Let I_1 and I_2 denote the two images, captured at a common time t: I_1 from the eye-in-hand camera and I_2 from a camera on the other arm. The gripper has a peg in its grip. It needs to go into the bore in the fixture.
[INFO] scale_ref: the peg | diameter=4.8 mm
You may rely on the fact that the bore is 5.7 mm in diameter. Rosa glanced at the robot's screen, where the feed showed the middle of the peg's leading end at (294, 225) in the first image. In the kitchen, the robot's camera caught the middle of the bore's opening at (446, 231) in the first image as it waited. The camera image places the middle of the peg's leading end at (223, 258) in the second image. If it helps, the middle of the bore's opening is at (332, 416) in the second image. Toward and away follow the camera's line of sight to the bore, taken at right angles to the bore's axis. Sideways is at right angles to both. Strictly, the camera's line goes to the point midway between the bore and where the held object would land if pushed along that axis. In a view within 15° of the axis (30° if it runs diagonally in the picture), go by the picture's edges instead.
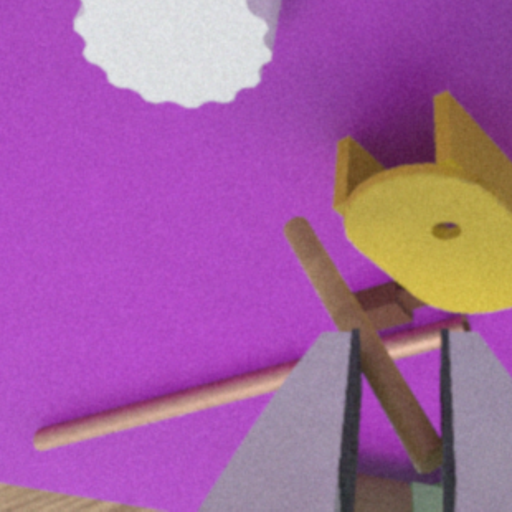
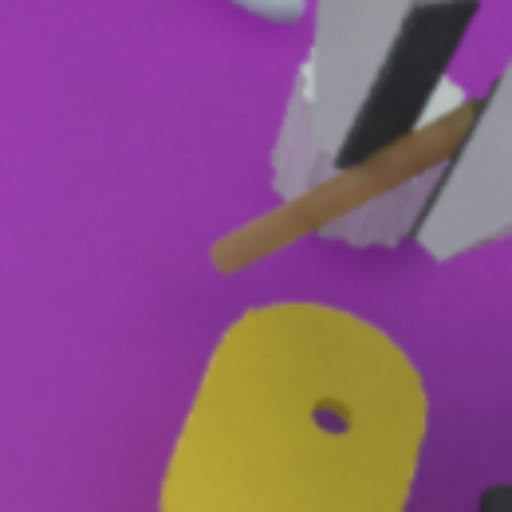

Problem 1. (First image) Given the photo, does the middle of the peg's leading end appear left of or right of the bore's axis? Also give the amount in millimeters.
27 mm left
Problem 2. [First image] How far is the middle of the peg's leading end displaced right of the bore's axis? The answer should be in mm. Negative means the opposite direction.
-27
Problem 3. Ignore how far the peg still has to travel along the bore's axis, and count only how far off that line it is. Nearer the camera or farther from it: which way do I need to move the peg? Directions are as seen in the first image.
Farther from it.
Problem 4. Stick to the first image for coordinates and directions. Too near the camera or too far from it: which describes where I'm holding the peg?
Too near the camera.
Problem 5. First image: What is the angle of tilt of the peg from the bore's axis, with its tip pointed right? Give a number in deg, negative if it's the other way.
-27.5
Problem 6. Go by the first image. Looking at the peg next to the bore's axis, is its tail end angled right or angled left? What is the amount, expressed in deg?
27.5° right
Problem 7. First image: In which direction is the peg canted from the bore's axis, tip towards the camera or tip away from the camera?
Away
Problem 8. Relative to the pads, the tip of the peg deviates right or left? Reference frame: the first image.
Left
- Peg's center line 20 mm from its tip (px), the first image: (341, 304)
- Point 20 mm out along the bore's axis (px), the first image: (451, 333)
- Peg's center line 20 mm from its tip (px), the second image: (317, 207)
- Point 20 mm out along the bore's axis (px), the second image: (378, 316)
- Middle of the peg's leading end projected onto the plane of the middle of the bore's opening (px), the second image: (221, 263)
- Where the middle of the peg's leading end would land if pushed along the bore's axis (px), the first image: (295, 220)
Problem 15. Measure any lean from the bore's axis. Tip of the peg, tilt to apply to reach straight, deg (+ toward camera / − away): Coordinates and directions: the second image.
7.7°
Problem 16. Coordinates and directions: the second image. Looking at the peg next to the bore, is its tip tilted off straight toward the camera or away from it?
Its tip is tilted off away from the camera.
